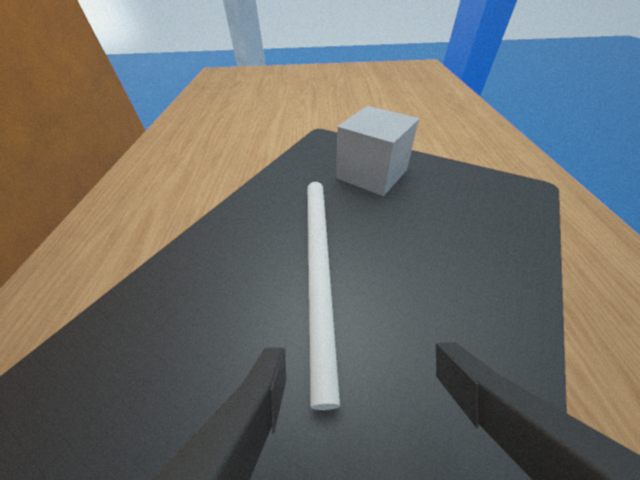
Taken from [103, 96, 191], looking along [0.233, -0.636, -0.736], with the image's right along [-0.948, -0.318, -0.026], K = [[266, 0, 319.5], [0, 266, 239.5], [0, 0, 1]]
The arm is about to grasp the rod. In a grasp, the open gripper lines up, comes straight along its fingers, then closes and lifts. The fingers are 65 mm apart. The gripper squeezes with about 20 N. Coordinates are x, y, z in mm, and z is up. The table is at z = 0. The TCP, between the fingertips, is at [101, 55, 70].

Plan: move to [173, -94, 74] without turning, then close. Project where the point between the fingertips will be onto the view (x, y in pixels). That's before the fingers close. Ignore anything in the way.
[316, 157]

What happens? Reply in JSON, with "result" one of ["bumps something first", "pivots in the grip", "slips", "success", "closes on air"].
{"result": "closes on air"}
